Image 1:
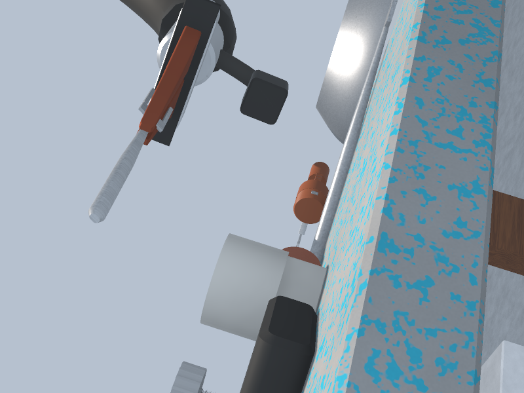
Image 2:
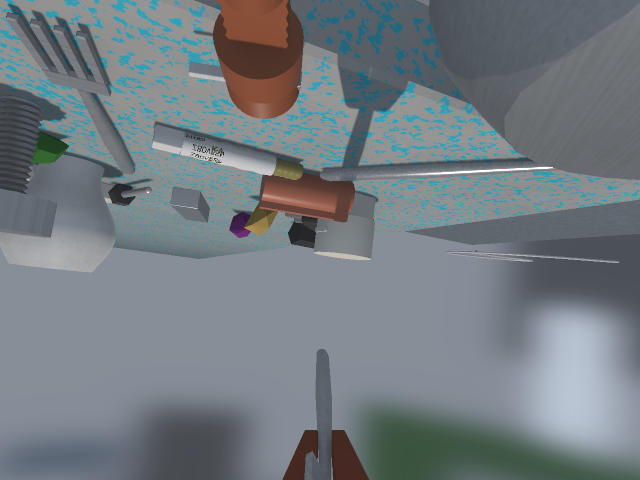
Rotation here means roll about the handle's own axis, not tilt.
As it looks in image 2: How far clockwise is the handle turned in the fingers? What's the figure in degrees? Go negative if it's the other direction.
-28
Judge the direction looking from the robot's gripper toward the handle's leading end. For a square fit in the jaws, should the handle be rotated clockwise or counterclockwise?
clockwise
